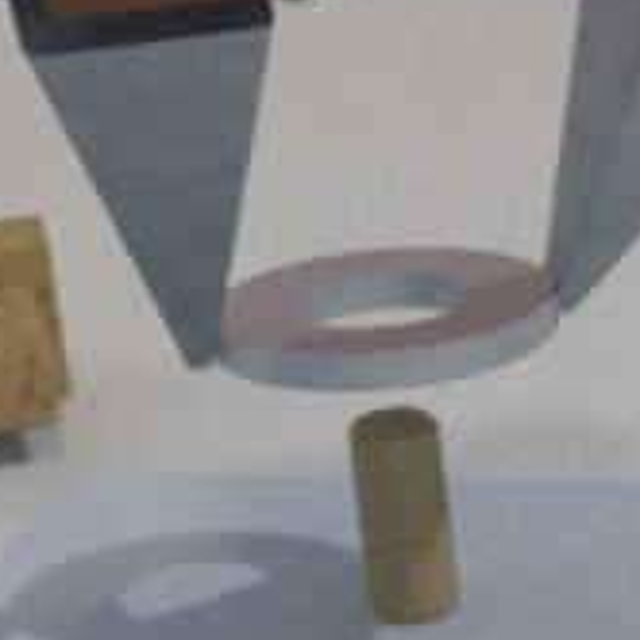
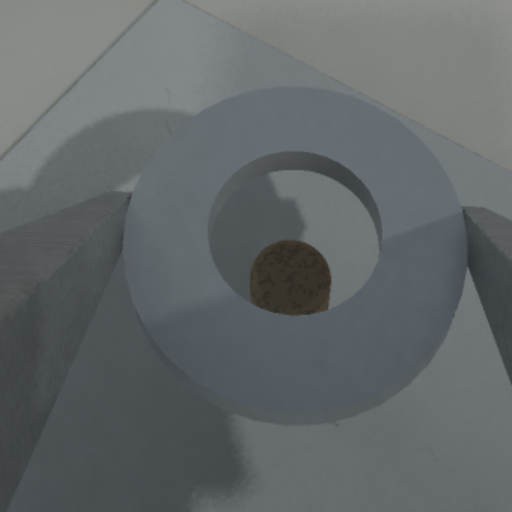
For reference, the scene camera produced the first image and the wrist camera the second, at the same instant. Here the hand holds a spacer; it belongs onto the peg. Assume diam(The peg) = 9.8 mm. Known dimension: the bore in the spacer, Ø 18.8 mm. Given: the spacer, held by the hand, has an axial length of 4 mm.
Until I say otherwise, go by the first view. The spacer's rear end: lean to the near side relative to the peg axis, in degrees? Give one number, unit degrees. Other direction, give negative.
0
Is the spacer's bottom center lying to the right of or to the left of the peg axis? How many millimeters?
right, 0.5 mm
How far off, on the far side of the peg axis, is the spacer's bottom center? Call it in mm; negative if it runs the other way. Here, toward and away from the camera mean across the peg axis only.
-0.8
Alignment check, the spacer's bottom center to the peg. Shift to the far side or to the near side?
far side
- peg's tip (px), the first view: (392, 418)
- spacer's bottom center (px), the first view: (386, 336)
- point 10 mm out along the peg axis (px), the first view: (381, 330)
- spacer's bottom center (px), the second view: (294, 245)
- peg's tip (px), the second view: (290, 275)
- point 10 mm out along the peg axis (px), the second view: (291, 235)
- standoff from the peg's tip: 9.6 mm
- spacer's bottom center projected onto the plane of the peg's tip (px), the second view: (293, 282)
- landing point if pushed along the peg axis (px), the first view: (397, 420)
